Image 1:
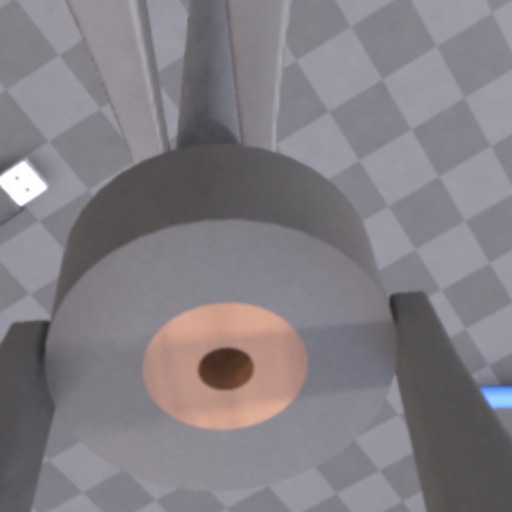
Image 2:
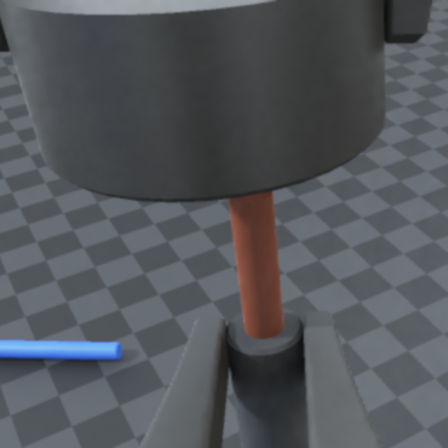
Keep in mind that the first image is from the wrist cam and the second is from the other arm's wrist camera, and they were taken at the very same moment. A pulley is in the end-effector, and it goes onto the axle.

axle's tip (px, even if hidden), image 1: [207, 266]
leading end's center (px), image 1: [221, 279]
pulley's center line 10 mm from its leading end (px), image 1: [223, 328]
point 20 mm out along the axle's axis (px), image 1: [205, 355]
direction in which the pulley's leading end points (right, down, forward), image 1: [-0.14, -0.56, 0.81]
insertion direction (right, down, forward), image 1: [-0.11, -0.54, 0.83]
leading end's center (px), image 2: [218, 128]
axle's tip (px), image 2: [250, 191]
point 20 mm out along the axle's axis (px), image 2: [233, 36]
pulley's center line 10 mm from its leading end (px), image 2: [205, 41]
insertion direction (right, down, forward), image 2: [0.01, 0.81, 0.58]
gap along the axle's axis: 0.011 m
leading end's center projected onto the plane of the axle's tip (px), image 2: [229, 210]
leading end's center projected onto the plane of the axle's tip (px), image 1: [221, 235]
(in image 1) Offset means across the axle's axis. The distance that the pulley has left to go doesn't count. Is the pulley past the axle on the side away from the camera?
No
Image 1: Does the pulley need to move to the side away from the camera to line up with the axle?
Yes
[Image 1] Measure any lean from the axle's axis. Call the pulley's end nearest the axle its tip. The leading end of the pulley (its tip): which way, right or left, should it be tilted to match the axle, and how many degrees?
Right, 2°
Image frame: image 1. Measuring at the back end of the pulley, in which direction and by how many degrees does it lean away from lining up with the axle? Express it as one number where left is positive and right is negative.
-2°
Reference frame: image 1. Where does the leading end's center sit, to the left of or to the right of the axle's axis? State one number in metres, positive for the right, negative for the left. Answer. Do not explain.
0.002
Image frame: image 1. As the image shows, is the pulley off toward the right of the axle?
Yes
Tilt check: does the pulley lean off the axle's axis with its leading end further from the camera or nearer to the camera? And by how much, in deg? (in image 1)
nearer, 1°
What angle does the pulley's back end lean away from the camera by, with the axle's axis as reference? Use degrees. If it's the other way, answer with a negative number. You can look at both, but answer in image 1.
1
